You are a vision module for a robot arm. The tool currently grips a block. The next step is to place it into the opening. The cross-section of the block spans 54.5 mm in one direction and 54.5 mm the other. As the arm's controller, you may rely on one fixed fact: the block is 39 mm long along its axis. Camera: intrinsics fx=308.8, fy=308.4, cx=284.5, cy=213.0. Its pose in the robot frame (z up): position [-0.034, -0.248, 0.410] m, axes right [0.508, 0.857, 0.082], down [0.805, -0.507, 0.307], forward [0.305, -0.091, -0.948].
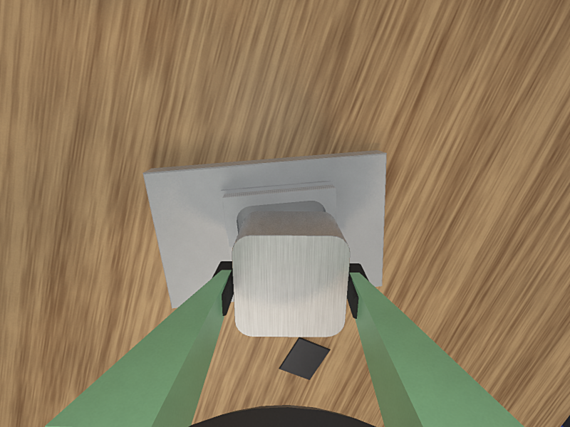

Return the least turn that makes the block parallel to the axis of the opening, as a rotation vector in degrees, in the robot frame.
[-3, 3, 0]

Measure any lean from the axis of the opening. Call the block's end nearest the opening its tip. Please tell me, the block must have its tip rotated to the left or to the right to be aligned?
To the left.

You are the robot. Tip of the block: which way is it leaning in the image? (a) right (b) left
a

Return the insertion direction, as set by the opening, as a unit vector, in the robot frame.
[0.00, 0.00, -1.00]

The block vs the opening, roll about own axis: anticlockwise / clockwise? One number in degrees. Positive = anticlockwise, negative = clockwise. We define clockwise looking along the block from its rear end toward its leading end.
-4.5

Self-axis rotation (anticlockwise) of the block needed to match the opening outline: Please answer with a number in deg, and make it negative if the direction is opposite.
4.5

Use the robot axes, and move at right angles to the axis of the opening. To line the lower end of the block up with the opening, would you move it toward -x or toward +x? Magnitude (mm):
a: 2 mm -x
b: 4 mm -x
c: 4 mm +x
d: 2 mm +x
a

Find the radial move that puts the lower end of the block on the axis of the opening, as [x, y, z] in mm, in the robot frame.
[-2.1, -1.4, 0.0]

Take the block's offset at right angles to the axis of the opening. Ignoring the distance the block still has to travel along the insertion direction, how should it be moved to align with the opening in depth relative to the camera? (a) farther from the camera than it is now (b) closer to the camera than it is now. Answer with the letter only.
b

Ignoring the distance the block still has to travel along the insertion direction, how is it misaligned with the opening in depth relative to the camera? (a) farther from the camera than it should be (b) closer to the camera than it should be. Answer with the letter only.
a

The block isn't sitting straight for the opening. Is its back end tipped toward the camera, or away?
Toward

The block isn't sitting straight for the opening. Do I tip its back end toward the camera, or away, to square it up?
Away
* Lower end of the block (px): (289, 254)
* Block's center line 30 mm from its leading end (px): (290, 279)
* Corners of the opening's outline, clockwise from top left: (234, 207), (325, 199), (328, 278), (244, 287)
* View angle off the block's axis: 24.5 degrees
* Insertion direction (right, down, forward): [-0.08, -0.31, 0.95]
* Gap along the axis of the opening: 12 mm
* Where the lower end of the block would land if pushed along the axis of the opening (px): (287, 246)
